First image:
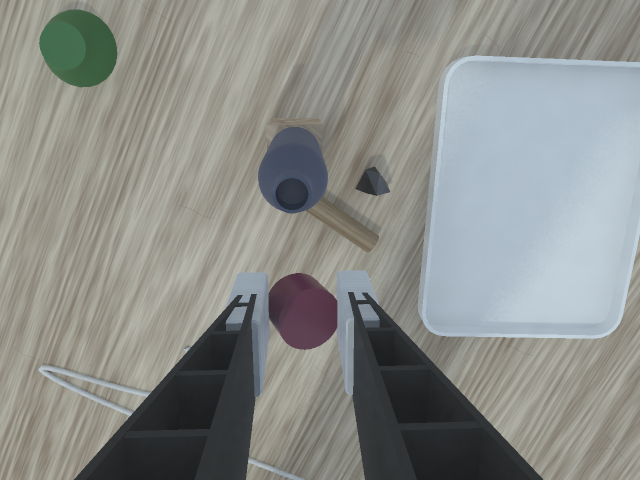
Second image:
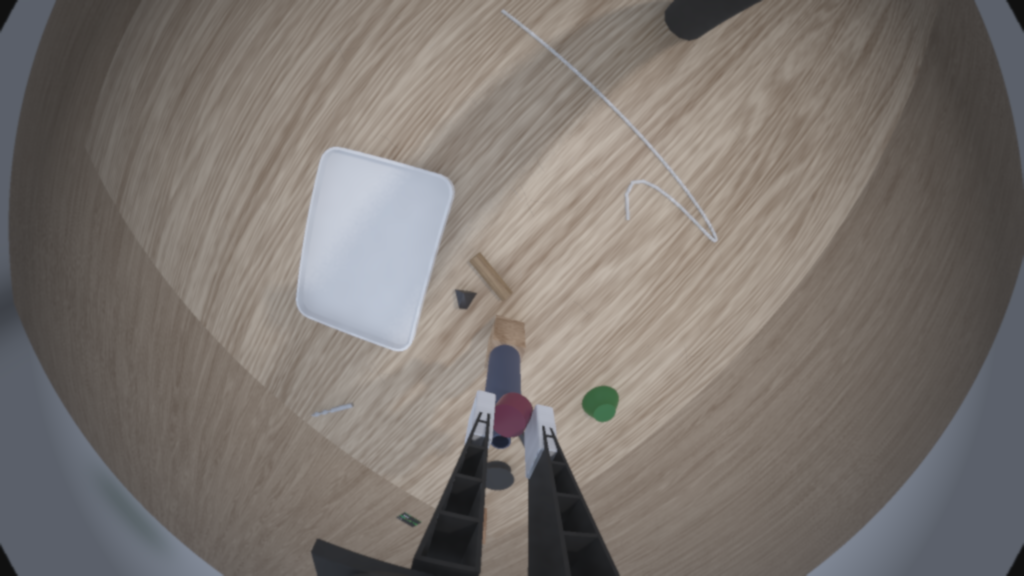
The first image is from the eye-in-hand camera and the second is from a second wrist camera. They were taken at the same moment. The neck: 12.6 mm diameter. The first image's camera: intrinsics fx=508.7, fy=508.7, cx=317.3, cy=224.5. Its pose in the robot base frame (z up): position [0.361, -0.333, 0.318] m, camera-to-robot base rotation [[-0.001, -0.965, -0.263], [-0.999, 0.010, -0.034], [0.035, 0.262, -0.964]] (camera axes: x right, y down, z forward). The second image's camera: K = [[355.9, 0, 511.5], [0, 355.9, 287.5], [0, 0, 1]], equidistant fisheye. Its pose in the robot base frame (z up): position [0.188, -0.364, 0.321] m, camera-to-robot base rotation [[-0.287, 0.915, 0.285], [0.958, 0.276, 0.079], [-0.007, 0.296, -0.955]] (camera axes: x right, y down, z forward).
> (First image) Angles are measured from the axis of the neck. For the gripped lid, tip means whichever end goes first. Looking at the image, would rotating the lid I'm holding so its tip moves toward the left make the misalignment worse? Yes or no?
Yes
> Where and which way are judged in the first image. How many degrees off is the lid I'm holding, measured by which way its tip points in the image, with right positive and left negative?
-19.8°
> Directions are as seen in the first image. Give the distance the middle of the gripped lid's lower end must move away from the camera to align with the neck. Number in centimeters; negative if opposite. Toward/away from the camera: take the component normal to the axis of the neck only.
-3.26
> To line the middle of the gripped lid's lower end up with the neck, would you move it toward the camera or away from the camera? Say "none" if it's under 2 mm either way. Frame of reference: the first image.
toward
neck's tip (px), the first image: [291, 194]
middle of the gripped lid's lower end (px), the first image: [294, 301]
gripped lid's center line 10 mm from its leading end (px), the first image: [306, 314]
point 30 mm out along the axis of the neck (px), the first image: [290, 218]
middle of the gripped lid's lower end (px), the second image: [515, 408]
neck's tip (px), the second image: [500, 441]
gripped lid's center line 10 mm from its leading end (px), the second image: [509, 418]
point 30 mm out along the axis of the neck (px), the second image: [498, 478]
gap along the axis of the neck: 0.86 cm
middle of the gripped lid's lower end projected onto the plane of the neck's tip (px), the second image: [515, 399]
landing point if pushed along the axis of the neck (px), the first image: [295, 291]
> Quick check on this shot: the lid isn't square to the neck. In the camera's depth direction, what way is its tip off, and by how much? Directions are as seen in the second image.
Away from the camera, 5.7°
